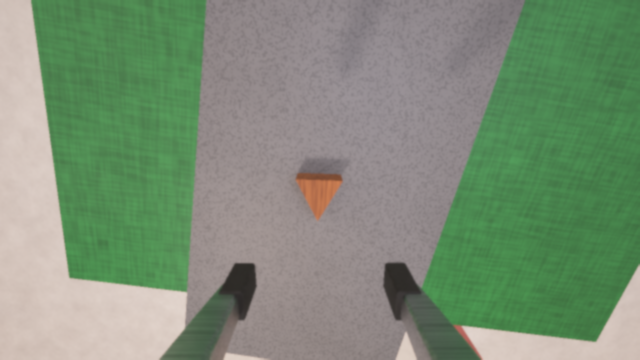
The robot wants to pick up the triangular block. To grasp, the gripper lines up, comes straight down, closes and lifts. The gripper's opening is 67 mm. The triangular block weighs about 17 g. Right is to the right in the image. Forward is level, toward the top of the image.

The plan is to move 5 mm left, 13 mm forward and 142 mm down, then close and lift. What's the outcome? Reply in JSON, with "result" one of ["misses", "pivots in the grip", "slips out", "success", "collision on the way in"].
{"result": "success"}
